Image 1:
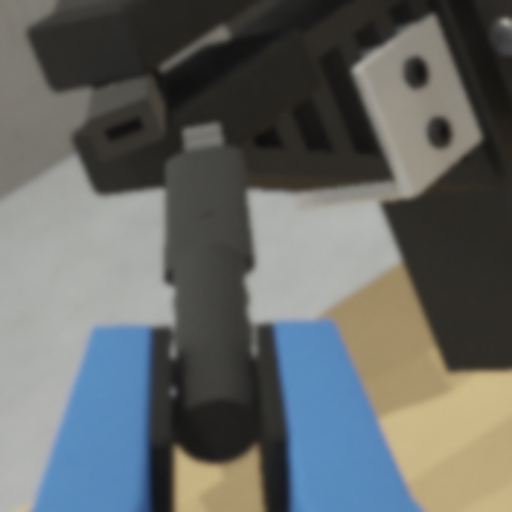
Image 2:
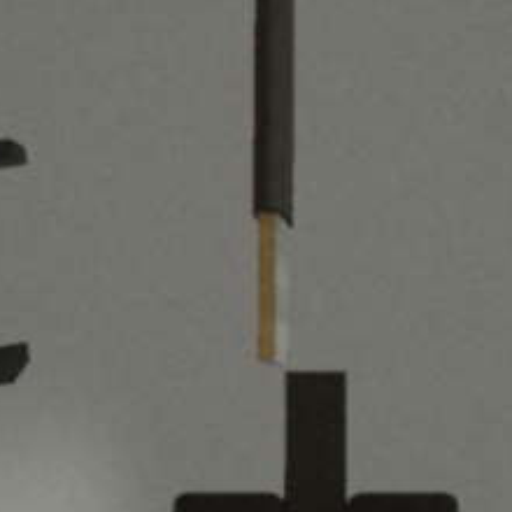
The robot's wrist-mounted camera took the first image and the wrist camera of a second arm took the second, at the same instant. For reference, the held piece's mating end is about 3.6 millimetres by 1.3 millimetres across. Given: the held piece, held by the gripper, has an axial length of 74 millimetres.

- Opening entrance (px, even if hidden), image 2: (315, 376)
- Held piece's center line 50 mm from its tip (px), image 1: (211, 301)
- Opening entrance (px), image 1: (124, 129)
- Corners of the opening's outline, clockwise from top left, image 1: (103, 129), (139, 115), (145, 129), (109, 143)
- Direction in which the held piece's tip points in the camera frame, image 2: [0.00, 0.98, -0.20]
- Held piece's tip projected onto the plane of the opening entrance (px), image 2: (272, 365)
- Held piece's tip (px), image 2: (272, 362)
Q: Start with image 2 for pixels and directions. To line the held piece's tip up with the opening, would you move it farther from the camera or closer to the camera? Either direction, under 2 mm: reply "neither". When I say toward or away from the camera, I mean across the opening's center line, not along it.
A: Farther
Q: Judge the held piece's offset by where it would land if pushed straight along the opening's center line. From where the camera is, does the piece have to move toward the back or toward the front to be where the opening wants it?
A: back
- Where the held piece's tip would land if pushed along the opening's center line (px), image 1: (202, 131)
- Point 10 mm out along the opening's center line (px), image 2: (315, 249)
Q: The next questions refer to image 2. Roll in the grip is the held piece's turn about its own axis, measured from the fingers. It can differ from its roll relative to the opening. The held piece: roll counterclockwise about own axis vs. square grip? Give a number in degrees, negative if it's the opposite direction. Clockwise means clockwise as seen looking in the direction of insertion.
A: 8
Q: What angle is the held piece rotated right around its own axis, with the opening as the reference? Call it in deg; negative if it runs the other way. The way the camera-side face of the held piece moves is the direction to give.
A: -12
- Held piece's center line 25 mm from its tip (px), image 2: (274, 33)
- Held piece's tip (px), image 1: (202, 131)
